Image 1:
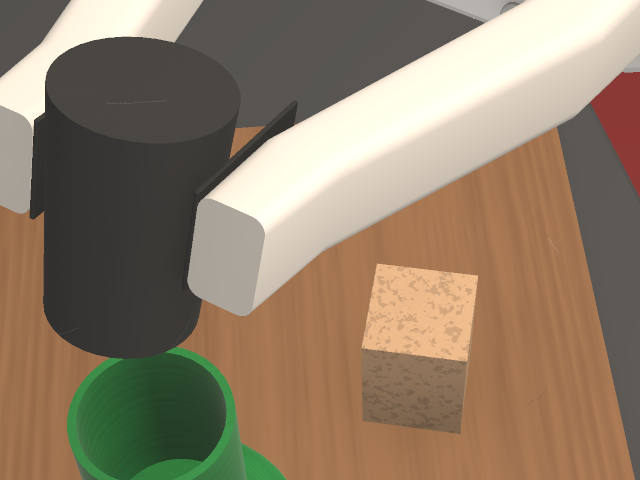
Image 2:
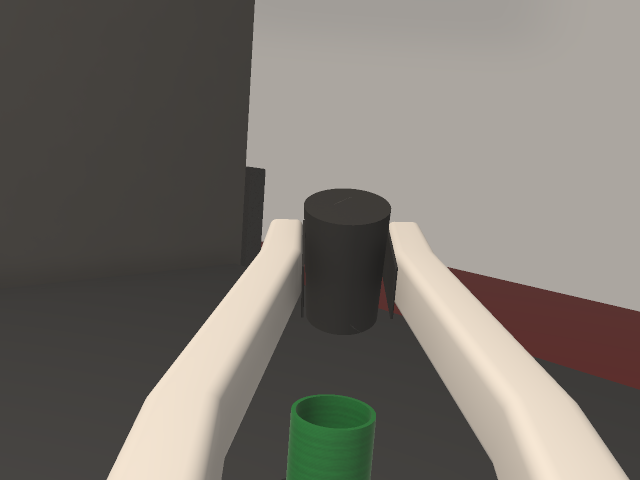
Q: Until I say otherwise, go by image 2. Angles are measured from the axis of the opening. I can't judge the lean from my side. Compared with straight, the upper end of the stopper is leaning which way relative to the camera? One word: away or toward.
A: toward
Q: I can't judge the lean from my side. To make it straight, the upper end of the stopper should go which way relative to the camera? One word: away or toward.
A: away
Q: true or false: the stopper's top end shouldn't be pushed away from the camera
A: false
